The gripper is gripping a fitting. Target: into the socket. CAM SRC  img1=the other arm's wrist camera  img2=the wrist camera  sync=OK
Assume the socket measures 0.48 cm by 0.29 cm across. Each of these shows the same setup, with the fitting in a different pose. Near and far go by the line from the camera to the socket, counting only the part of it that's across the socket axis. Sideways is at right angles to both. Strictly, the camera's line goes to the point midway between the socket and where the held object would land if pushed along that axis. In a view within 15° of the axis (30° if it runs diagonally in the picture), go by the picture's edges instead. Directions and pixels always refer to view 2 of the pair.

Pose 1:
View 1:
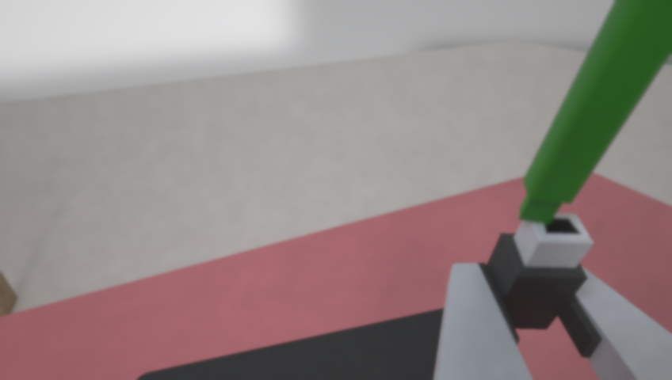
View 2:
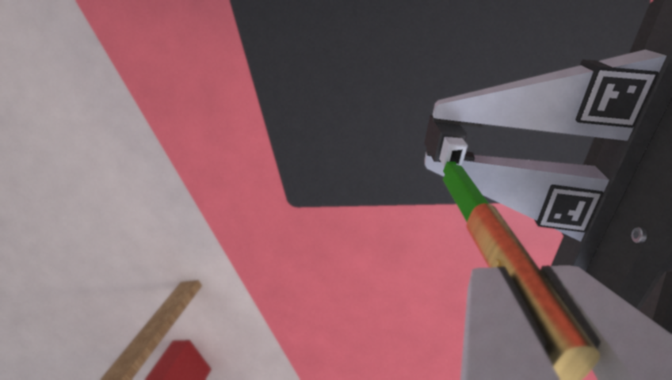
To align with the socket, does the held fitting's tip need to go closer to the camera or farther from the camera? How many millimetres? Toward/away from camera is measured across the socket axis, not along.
2 mm closer

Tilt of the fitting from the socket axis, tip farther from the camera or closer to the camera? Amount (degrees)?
3° farther

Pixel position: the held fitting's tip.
[448, 167]

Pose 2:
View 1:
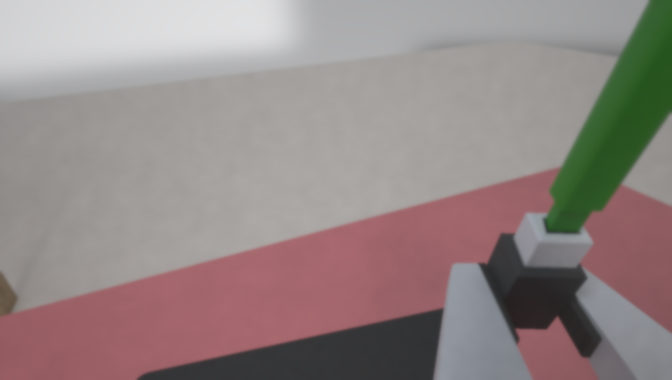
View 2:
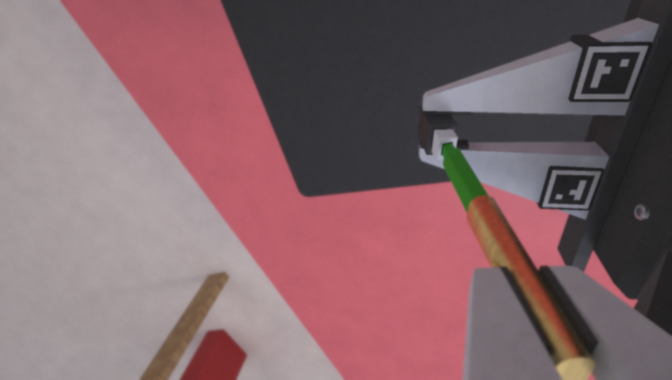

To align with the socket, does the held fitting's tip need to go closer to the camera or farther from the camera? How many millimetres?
0 mm

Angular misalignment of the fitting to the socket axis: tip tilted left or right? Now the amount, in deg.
0°

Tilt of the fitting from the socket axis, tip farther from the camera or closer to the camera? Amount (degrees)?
0°

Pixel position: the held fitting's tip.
[446, 149]

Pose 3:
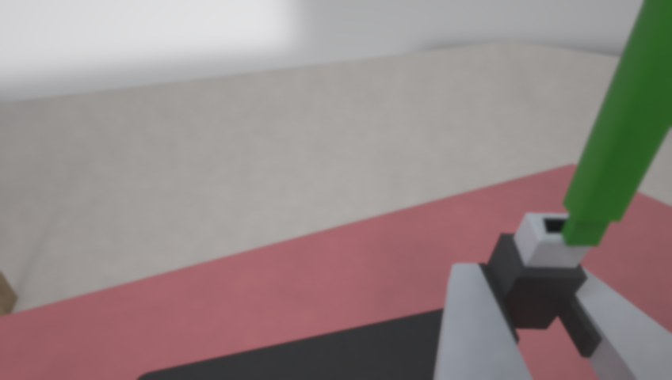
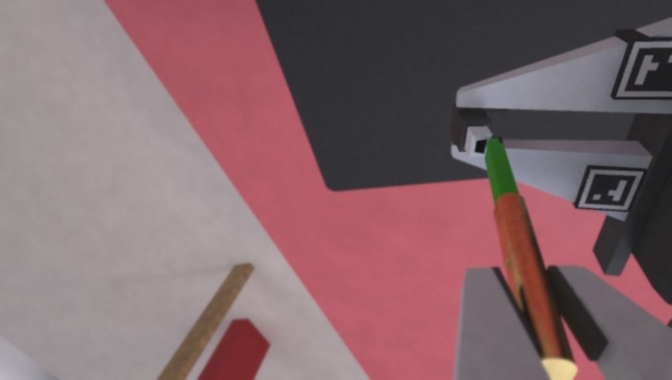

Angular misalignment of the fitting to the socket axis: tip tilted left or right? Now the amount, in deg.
8° right

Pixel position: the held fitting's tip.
[491, 143]
